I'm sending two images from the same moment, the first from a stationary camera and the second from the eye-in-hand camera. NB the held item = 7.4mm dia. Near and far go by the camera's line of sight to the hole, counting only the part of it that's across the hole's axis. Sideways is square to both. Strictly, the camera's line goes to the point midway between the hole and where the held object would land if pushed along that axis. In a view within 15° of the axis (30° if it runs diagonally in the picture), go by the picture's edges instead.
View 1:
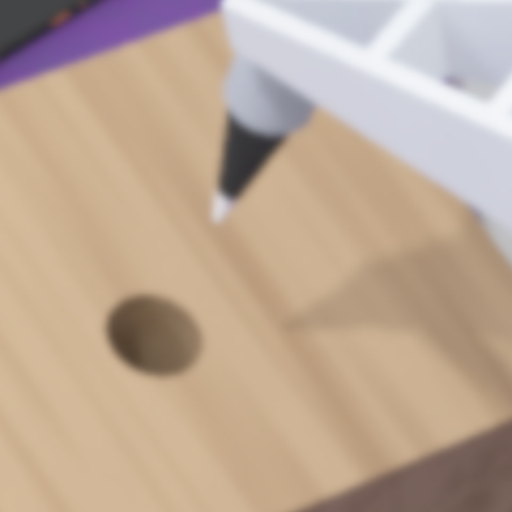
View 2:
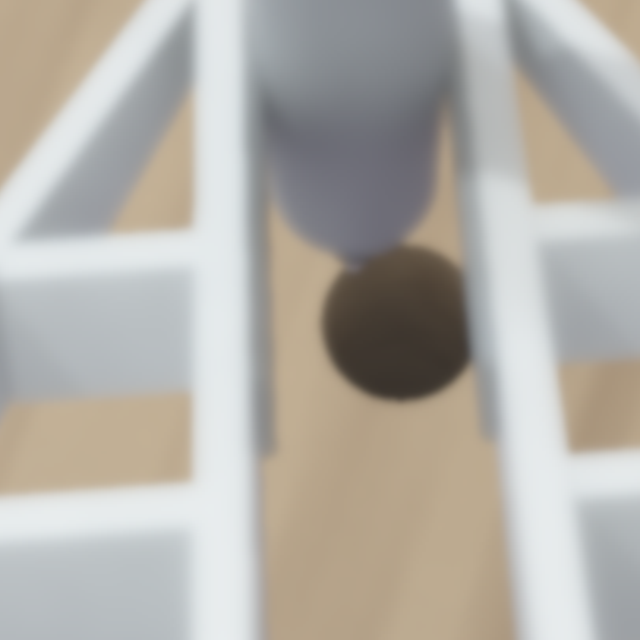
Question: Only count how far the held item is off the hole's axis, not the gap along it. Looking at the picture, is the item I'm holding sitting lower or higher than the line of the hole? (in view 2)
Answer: lower
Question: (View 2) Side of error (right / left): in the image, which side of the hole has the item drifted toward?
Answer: Left
